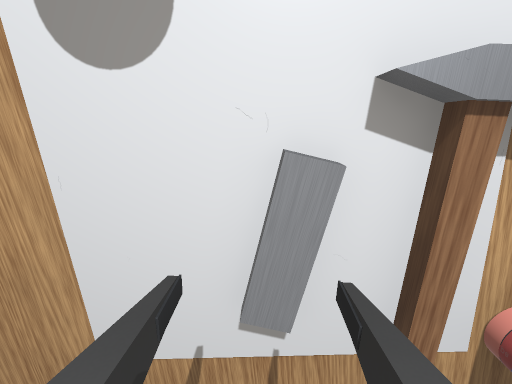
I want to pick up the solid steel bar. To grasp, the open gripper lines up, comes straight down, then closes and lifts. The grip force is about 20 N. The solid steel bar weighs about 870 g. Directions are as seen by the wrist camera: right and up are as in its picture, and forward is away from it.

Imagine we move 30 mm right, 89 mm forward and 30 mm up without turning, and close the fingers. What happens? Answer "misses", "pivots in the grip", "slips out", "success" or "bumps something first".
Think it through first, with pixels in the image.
Open fingertips: [257, 200] and [338, 202]
Their height above the table: 11 mm
Way in: clear.
The fingers overlap it by 7 mm from their tips.
Width at the pads: 45 mm
Once gripped, the pads press on it about 10° from head-on.
Weight: about 870 g
Center of mass: [286, 246], 39 mm horizontally from the middle of where it's gripped
That's more twist than the pads can resist.
Answer: pivots in the grip
